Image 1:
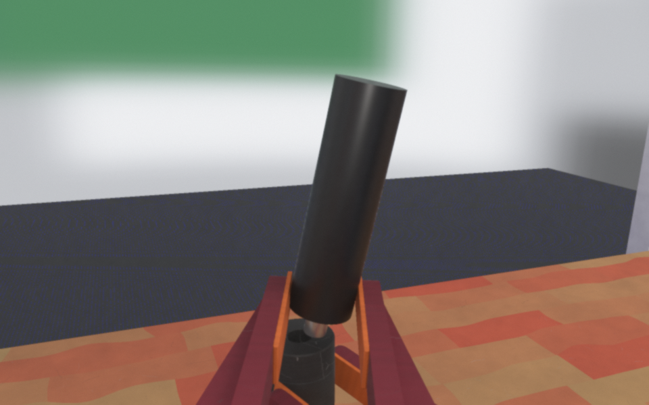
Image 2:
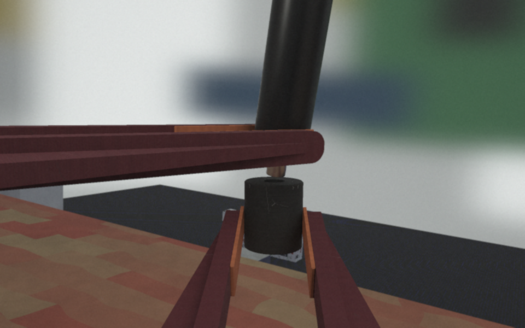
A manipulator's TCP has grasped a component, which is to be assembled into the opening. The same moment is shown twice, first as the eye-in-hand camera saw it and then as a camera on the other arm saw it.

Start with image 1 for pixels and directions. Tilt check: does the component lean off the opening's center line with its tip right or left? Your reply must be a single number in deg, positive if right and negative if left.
-12
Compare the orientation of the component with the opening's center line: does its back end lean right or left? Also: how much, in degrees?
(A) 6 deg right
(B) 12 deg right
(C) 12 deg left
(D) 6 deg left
B
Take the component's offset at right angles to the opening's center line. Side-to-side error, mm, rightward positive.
4.5 mm
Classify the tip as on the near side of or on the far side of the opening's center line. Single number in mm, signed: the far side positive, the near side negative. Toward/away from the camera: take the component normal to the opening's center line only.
-3.2
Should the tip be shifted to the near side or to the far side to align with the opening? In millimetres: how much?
far side, 3.2 mm
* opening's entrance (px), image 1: (299, 335)
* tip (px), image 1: (314, 331)
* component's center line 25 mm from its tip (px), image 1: (332, 253)
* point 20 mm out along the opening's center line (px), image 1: (298, 274)
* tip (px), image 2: (275, 174)
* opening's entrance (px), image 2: (273, 180)
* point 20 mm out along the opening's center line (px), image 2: (274, 124)
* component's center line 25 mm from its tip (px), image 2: (286, 102)
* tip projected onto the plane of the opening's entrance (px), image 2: (275, 183)
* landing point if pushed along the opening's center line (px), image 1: (314, 341)
